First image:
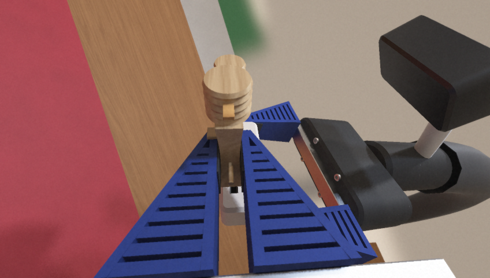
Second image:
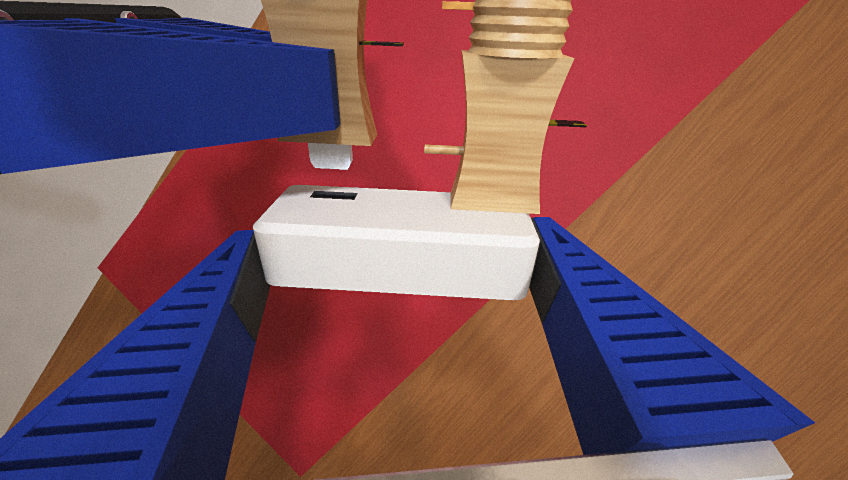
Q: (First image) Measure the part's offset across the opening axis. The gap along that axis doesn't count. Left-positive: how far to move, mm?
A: -1.5 mm
